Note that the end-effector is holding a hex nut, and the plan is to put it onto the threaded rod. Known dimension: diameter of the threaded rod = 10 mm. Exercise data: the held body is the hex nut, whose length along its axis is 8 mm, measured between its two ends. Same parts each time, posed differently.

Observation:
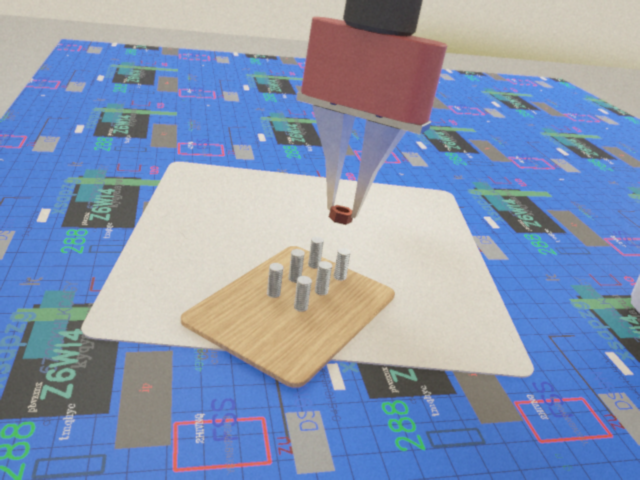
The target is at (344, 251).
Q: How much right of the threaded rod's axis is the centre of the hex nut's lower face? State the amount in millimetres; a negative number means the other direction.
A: -6.7
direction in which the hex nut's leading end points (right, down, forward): [-0.22, 0.88, 0.42]

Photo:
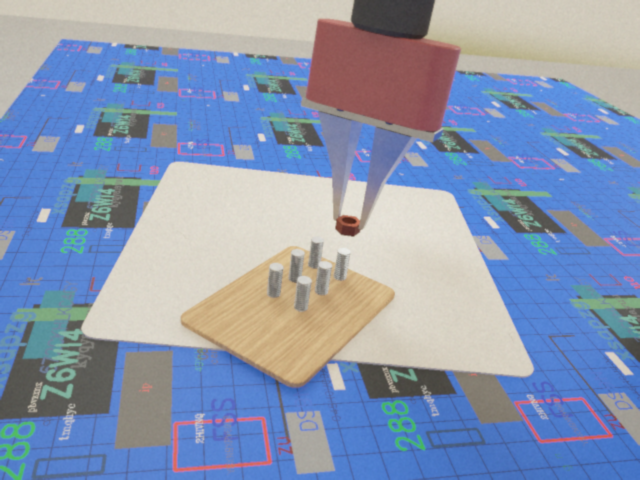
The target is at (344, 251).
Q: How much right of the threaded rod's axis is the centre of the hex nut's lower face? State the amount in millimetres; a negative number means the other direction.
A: 0.0
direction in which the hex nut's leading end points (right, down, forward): [-0.12, 0.86, 0.49]

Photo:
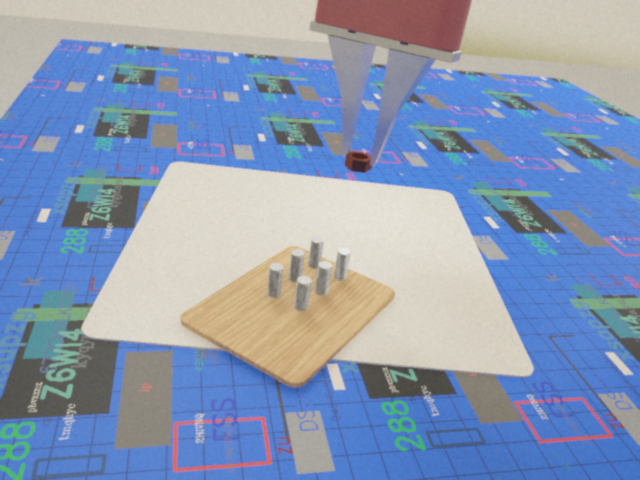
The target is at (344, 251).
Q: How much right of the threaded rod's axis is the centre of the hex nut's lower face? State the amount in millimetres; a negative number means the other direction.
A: -0.2
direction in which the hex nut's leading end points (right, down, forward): [-0.13, 0.86, 0.49]

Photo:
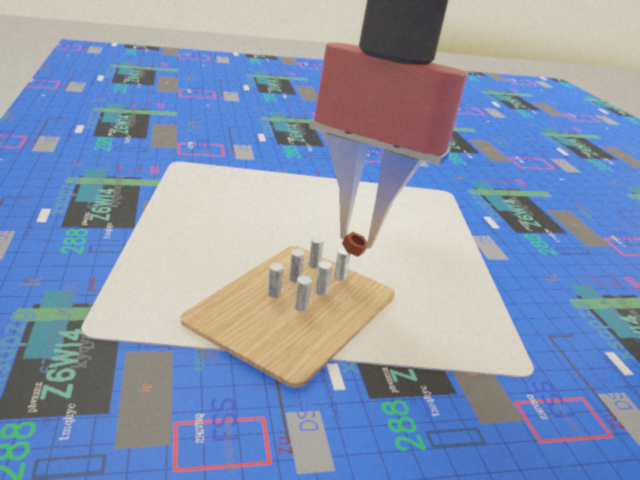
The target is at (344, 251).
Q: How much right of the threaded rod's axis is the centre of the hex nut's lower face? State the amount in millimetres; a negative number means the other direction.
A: +5.7
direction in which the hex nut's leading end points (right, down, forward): [-0.42, 0.71, 0.56]

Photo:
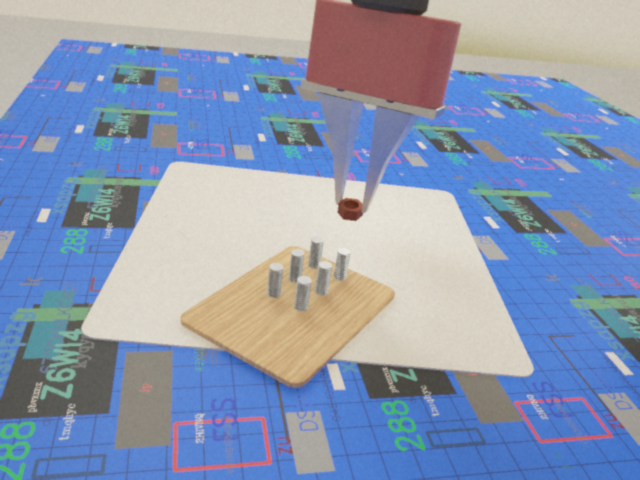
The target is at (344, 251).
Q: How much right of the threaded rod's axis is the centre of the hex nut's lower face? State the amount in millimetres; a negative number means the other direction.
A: -0.2
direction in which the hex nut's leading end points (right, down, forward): [-0.09, 0.79, 0.61]
